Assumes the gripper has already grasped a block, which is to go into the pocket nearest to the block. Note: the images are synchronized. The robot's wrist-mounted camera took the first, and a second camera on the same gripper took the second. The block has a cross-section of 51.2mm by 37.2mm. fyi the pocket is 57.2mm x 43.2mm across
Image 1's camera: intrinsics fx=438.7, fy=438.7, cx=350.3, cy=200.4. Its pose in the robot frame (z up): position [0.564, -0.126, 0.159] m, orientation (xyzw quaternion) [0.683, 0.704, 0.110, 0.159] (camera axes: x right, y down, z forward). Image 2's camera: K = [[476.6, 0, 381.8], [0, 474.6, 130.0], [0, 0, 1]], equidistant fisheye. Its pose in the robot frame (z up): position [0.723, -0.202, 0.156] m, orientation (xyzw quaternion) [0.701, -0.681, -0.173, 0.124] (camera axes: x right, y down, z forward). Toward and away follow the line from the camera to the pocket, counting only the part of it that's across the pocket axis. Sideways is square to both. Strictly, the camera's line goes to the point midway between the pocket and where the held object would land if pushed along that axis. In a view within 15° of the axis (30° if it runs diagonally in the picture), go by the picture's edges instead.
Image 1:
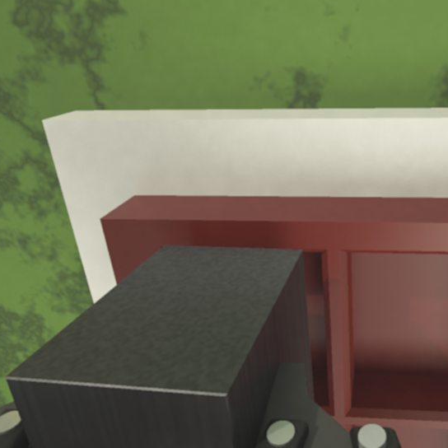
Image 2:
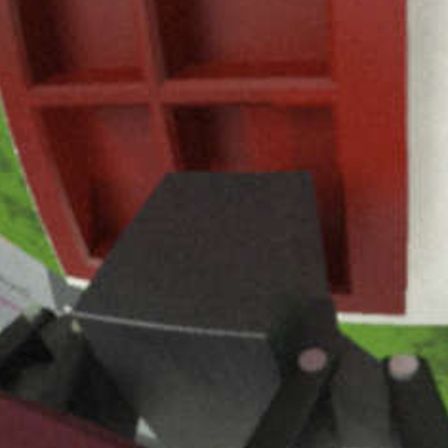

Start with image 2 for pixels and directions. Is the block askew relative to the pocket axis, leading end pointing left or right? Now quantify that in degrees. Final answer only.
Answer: left, 4 degrees

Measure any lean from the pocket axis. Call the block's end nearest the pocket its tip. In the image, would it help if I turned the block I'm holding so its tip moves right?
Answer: Yes

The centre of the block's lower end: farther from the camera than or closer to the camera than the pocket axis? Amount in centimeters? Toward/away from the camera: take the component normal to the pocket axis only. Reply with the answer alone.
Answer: farther, 0.8 cm

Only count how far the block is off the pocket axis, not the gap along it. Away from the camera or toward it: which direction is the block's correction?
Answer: Toward the camera.

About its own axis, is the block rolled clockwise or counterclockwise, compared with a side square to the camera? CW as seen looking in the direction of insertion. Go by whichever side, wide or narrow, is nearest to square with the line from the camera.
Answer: counterclockwise
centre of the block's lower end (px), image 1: [243, 330]
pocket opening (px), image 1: [253, 337]
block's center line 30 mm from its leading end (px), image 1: [193, 417]
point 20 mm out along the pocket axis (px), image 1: [232, 388]
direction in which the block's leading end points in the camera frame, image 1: [0.13, -0.34, 0.93]
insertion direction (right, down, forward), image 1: [0.07, -0.37, 0.93]
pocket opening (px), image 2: [259, 207]
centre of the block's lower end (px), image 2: [254, 253]
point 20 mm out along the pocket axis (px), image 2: [236, 253]
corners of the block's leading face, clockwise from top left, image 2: [167, 171], [311, 170], [333, 318], [214, 313]
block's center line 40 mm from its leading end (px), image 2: [214, 374]
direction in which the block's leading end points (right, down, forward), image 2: [0.02, -0.44, 0.90]
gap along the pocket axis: 0.8 cm
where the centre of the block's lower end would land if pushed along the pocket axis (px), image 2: [263, 234]
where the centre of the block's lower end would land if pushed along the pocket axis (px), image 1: [252, 312]

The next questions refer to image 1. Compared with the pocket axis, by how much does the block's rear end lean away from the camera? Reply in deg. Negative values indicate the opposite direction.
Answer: 0
